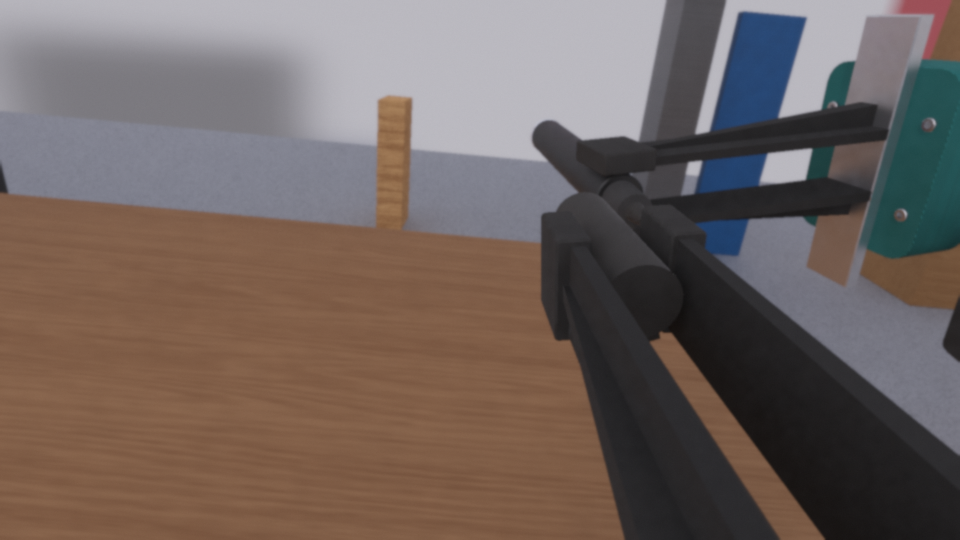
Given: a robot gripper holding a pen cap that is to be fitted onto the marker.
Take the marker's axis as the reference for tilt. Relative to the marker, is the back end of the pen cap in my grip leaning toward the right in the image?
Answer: No
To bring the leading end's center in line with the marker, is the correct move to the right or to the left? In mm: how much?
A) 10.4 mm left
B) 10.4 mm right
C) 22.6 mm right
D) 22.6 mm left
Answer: C
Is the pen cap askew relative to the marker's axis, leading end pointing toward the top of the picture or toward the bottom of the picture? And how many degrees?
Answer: Down, 1°
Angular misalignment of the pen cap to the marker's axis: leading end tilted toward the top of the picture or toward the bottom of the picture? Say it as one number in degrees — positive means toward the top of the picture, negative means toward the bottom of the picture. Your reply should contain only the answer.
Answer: -1
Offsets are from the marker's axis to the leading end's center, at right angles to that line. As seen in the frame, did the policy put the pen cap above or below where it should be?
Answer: Above
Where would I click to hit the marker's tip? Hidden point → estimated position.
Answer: [645, 221]
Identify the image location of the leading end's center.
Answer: [582, 220]
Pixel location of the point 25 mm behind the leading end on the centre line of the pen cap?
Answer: [605, 253]
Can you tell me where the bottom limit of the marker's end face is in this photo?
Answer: [645, 227]
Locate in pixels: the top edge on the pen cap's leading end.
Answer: [584, 191]
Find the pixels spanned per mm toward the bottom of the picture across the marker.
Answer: 3.1
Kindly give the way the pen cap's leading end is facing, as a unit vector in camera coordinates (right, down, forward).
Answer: [-0.06, -0.41, 0.91]
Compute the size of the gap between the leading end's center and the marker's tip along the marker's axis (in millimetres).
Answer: 7.1 mm
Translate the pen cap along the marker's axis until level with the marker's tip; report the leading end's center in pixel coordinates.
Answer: [575, 212]
